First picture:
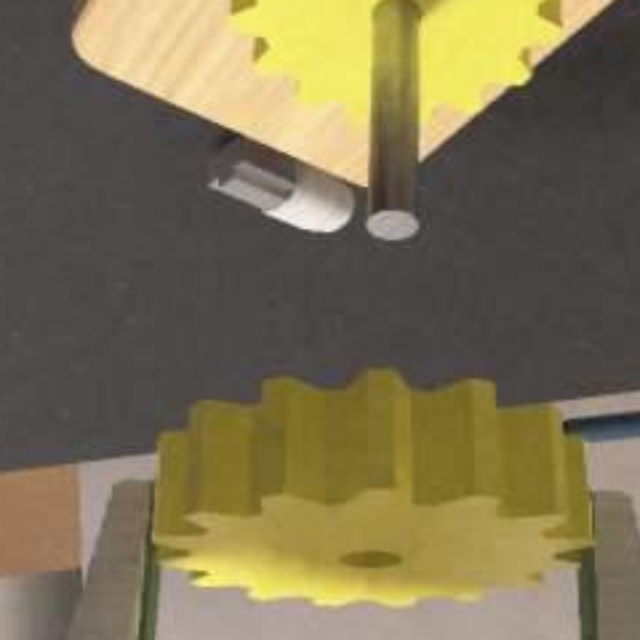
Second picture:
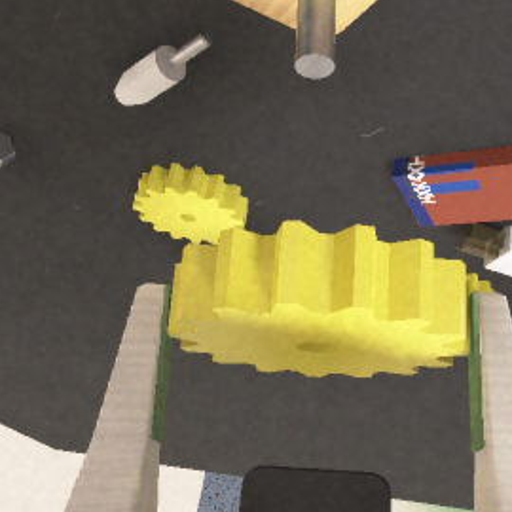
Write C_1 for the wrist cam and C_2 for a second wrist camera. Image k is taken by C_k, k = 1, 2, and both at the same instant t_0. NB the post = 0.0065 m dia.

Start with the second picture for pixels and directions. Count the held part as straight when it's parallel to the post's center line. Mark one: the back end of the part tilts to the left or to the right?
left
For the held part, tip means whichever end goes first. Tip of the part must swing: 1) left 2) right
1
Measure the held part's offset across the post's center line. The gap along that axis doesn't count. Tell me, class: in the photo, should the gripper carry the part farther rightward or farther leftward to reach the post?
It should carry it farther leftward.
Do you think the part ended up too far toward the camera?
No
